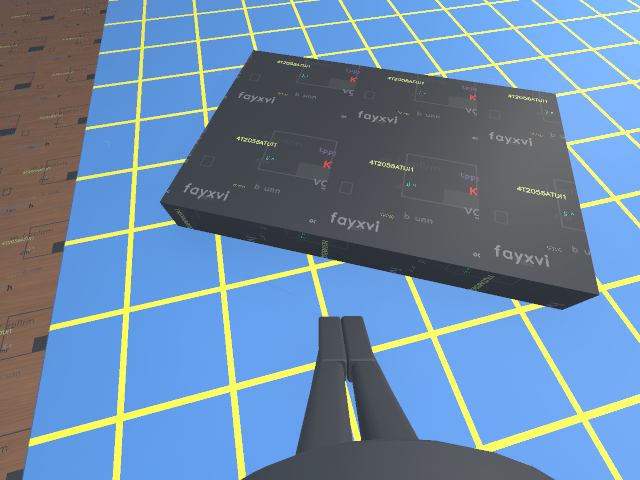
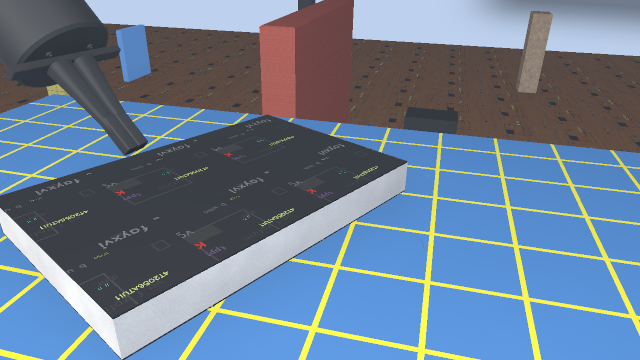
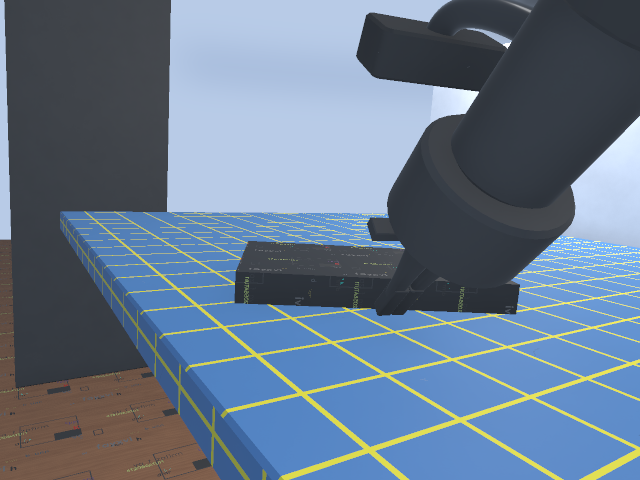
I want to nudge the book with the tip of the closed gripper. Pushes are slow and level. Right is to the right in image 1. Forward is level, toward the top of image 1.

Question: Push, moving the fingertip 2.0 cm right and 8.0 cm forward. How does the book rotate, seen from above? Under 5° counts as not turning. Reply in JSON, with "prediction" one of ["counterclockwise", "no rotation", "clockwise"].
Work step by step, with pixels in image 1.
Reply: The push goes from (340, 325) to (371, 183).
In image 1, it goes mostly up.
The center of mass is at (378, 155).
The push's line passes through the center of mass.
Pushing up, through the center of mass, slides it with almost no turn.
Answer: {"prediction": "no rotation"}

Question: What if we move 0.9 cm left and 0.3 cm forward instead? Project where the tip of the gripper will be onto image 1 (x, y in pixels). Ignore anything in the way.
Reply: (319, 317)
